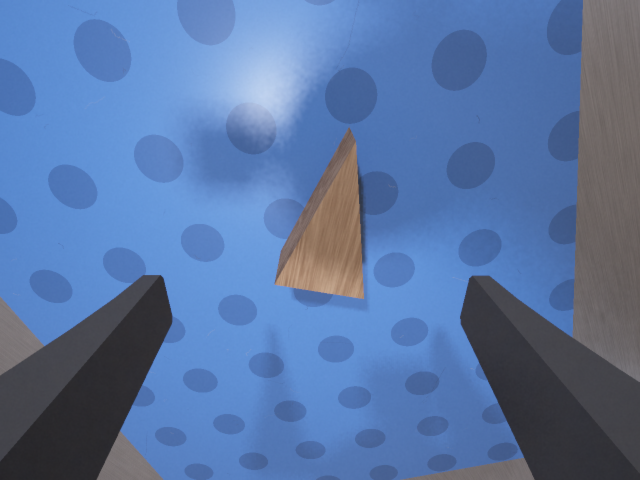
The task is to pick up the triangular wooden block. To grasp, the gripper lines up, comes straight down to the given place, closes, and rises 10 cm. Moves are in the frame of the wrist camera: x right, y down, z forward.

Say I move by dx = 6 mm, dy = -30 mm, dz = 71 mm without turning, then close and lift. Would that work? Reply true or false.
true

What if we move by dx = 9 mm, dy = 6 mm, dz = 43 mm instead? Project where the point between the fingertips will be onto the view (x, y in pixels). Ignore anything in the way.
[340, 295]

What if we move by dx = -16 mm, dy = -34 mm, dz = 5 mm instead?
[262, 182]

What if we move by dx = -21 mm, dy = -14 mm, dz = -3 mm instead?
[242, 250]

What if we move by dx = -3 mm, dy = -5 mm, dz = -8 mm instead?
[307, 285]

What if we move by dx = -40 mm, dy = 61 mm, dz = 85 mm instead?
[243, 387]

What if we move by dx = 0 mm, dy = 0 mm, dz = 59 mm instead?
[318, 276]
